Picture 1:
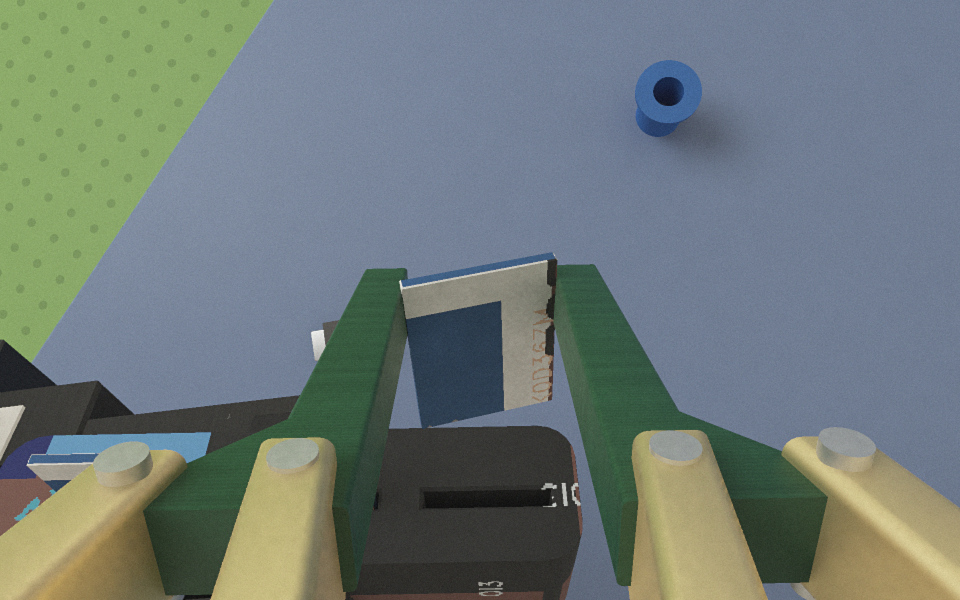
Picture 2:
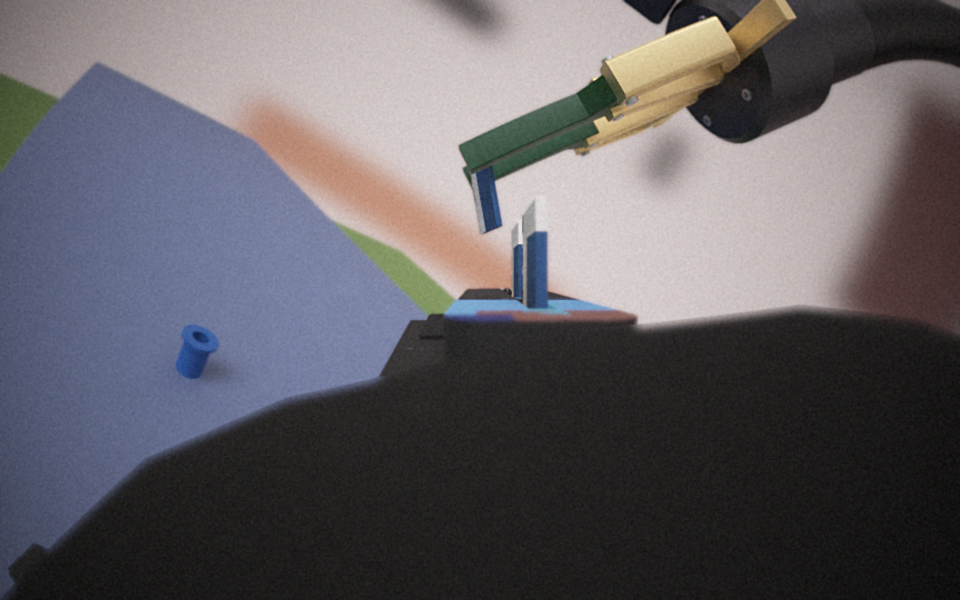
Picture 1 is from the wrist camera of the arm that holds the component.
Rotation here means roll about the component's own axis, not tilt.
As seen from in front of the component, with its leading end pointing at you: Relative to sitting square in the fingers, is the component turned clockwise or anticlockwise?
clockwise
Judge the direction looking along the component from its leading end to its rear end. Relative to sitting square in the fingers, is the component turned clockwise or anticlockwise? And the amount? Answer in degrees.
clockwise, 14°
